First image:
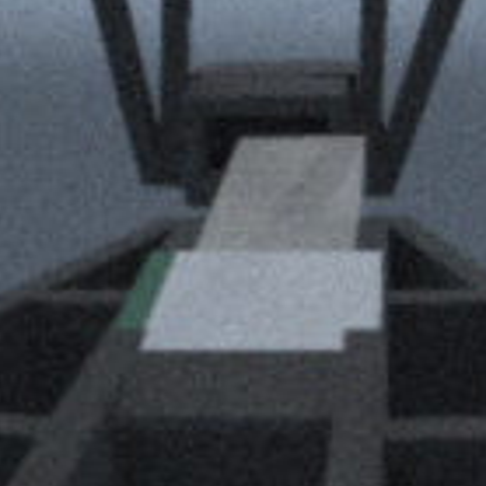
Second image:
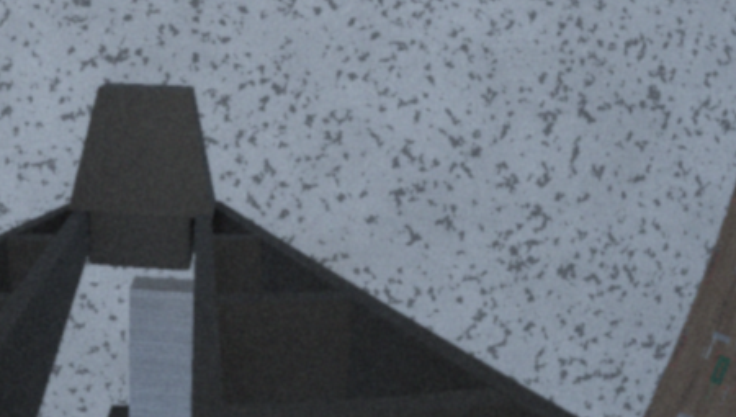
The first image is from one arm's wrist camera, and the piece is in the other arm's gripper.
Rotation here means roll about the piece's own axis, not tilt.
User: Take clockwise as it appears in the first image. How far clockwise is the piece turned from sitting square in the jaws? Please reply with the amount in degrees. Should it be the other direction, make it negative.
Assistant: -4
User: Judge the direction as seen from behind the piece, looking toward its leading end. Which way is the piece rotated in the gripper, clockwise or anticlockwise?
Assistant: clockwise
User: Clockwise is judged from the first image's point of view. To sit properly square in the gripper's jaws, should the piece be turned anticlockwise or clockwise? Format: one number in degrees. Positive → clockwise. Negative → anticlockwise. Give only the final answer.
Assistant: 4
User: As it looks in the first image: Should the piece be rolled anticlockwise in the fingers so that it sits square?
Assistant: no
